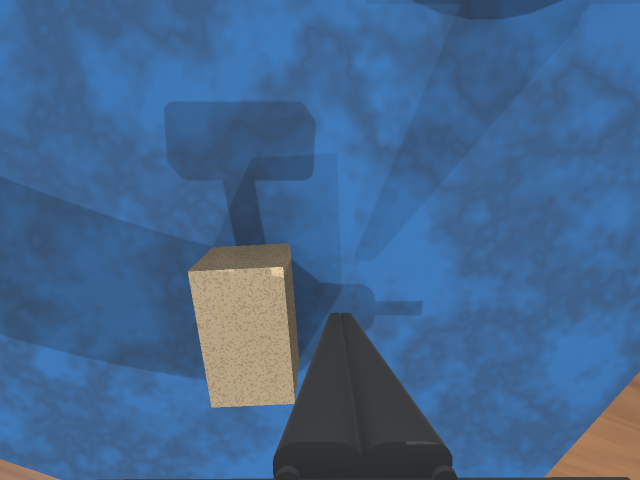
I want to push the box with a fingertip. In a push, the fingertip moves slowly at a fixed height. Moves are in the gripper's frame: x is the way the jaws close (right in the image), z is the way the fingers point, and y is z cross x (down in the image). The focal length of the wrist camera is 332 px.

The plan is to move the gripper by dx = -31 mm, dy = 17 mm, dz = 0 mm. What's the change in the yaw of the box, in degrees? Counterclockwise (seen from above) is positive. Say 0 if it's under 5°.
-23
